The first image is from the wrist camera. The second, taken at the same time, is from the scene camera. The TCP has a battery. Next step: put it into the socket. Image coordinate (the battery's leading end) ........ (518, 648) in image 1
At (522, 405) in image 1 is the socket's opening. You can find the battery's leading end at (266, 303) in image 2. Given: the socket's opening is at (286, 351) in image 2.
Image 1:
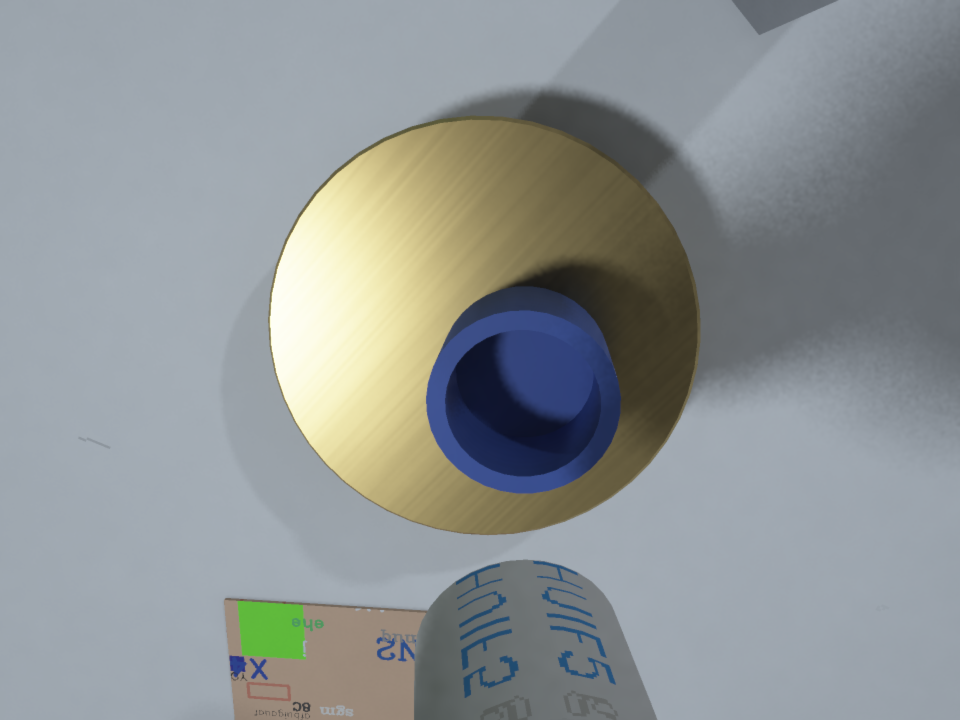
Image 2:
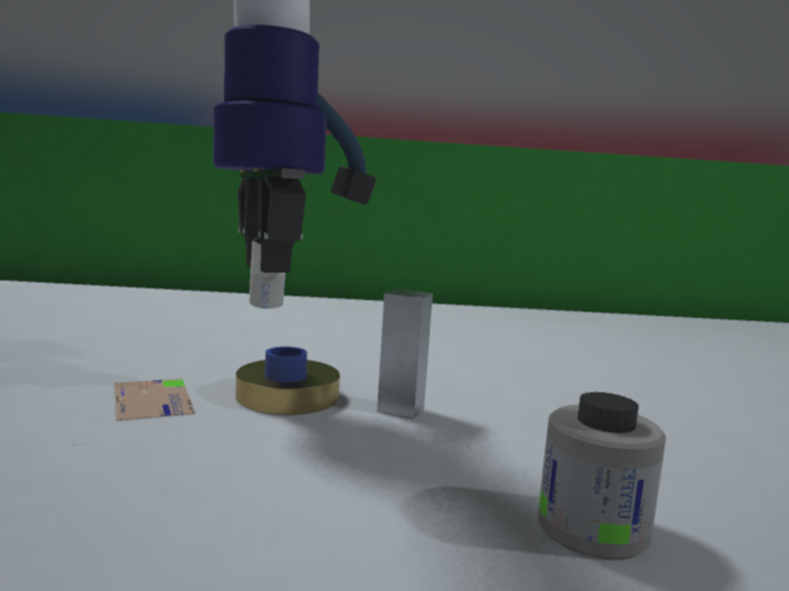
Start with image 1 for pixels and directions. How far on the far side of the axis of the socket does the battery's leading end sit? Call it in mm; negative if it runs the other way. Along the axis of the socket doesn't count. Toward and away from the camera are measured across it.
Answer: +17.8
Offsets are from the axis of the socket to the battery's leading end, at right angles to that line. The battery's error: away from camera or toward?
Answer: Away from the camera.
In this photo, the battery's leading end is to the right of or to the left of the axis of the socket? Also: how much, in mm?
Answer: right, 1.1 mm
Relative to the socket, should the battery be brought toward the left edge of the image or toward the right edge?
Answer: It should be brought toward the left edge.
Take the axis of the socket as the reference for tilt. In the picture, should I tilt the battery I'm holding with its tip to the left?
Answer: No
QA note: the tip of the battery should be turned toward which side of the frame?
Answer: Right
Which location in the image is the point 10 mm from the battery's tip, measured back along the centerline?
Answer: (529, 706)
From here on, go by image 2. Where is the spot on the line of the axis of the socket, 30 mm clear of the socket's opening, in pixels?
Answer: (287, 314)
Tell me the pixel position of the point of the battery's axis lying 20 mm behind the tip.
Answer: (267, 278)
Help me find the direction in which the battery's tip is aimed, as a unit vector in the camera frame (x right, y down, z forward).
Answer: [-0.12, 0.94, 0.31]
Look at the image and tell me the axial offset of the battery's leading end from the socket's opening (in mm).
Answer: 40.0 mm
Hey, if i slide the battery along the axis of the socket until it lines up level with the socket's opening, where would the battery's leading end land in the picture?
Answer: (264, 353)
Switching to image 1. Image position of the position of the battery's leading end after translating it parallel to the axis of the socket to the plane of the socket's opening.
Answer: (524, 500)
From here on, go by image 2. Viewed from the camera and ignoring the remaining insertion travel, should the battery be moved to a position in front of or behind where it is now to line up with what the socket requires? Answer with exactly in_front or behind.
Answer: behind
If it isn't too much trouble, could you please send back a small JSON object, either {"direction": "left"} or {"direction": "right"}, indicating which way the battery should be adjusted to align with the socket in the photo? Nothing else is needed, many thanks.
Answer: {"direction": "right"}
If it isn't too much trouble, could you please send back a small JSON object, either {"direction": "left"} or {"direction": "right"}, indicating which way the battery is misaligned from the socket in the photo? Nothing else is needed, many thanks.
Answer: {"direction": "left"}
